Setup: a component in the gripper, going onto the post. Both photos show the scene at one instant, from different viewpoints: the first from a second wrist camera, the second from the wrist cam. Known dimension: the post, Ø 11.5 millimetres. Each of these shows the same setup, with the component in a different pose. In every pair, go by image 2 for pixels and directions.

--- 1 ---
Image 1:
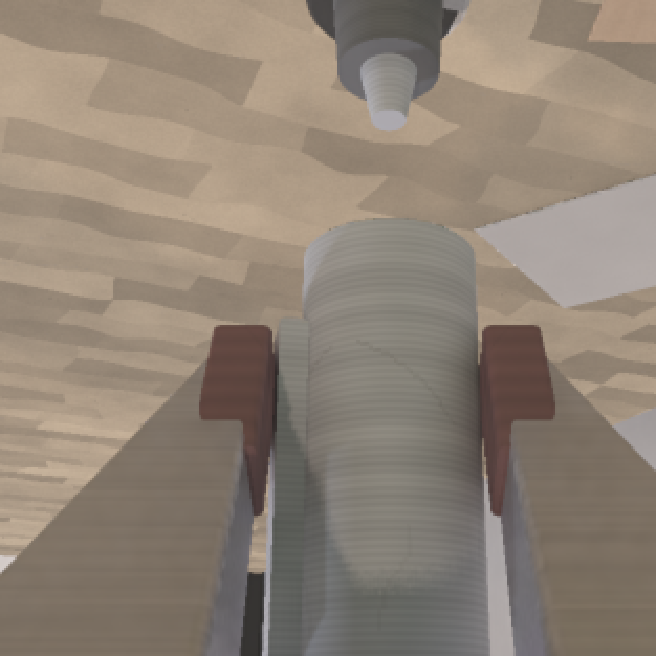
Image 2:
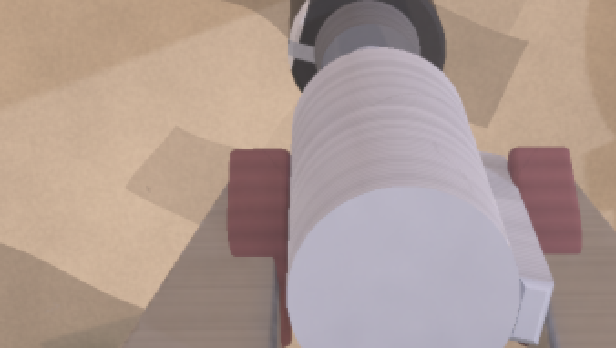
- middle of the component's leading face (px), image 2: (379, 132)
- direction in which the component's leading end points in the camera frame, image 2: [-0.01, -0.35, 0.94]

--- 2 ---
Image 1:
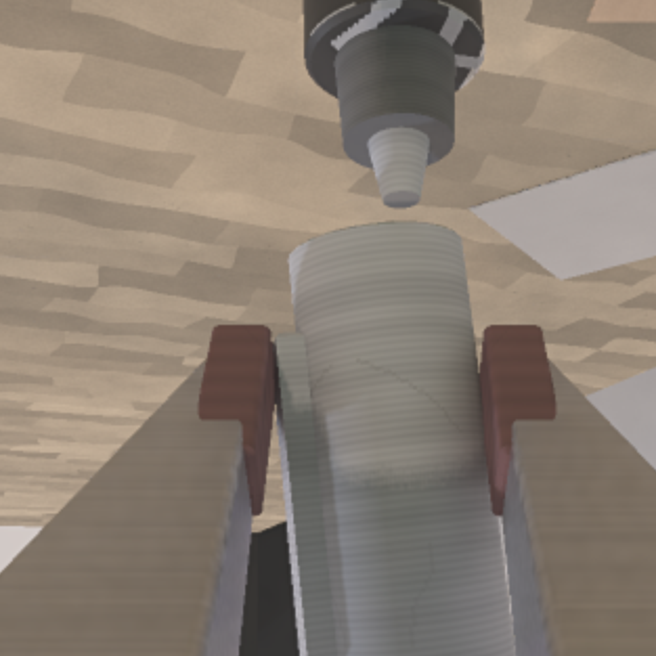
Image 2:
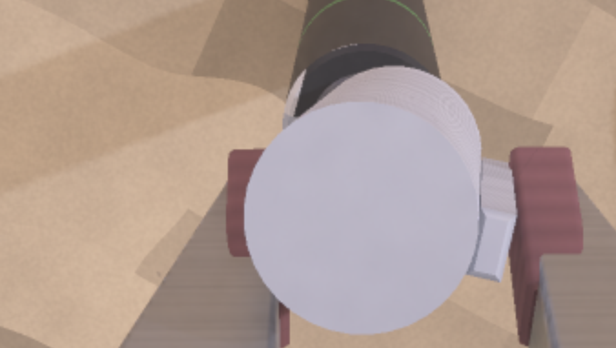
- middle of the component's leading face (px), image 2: (393, 153)
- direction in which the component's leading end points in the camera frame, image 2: [0.11, -0.16, 0.98]

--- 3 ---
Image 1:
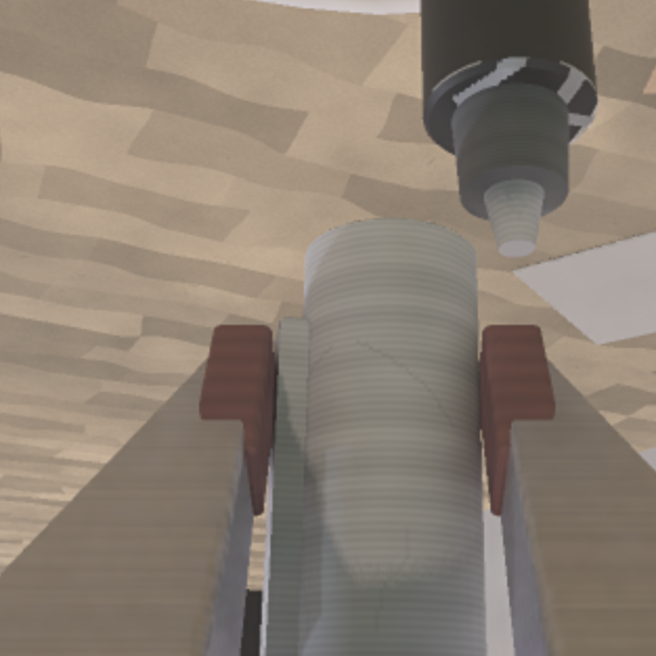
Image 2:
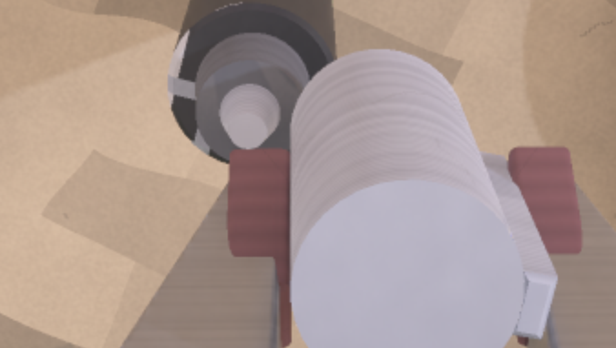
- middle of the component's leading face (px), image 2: (377, 133)
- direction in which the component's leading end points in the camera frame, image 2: [-0.02, -0.33, 0.94]
